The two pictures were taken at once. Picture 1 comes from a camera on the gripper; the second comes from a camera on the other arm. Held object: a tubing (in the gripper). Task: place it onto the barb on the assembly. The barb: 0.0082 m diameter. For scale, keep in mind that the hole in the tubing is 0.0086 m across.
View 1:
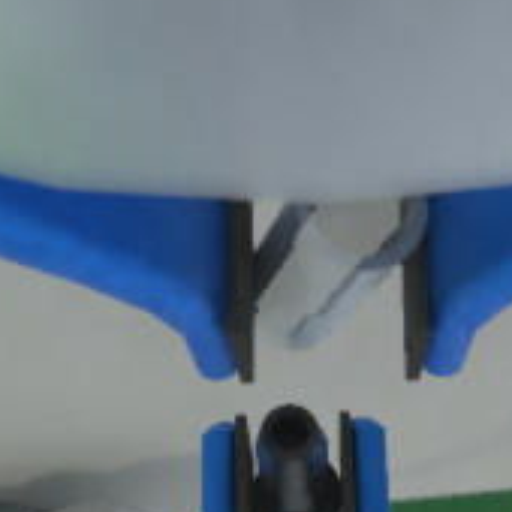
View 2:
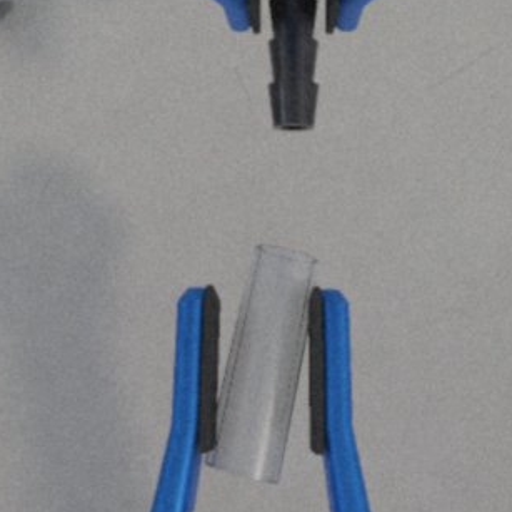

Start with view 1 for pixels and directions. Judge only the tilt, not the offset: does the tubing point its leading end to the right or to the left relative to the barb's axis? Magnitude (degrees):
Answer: 12° left

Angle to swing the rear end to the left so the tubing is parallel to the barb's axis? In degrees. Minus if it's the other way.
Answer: 12

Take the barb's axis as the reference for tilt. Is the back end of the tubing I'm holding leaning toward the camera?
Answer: Yes.

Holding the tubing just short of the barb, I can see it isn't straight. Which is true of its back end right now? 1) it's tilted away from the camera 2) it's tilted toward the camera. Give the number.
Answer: 2

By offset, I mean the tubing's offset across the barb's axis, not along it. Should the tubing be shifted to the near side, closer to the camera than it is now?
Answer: Yes

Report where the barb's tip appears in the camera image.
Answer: (289, 432)

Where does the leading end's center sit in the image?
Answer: (291, 297)

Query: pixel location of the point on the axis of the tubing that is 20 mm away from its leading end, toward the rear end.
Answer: (334, 241)

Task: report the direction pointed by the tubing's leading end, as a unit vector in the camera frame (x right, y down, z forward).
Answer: [-0.15, 0.27, 0.95]

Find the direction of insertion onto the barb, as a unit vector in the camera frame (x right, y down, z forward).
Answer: [0.07, 0.37, 0.93]

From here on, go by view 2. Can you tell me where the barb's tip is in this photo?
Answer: (293, 127)

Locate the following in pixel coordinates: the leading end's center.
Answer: (287, 254)

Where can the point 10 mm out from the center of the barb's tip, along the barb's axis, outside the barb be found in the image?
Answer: (293, 194)

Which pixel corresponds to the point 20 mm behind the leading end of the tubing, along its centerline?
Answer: (258, 391)

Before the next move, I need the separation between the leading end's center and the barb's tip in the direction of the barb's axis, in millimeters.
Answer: 18.2

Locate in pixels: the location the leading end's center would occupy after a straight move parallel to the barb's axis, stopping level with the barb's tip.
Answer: (287, 137)

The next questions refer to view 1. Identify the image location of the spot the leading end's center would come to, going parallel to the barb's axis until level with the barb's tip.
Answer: (296, 353)
